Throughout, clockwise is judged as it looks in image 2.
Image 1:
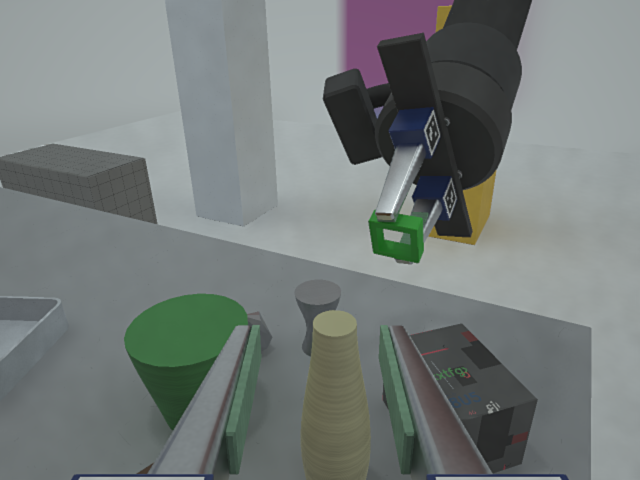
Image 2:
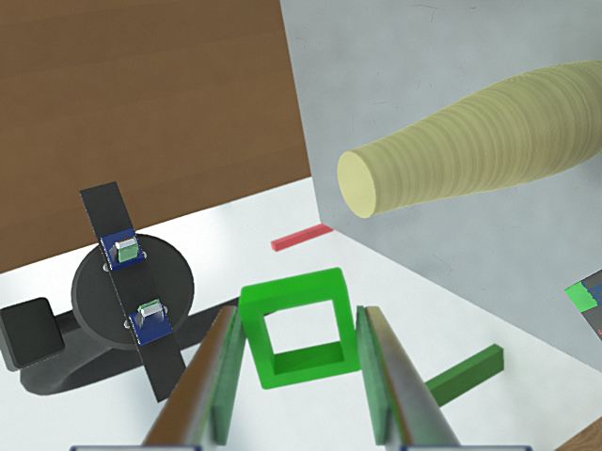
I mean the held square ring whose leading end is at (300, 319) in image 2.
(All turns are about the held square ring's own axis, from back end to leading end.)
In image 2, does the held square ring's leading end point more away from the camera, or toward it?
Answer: Away
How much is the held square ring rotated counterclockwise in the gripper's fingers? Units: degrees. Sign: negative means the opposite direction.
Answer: +11
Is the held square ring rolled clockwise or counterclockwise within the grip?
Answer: Counterclockwise
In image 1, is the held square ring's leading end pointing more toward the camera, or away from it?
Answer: Toward
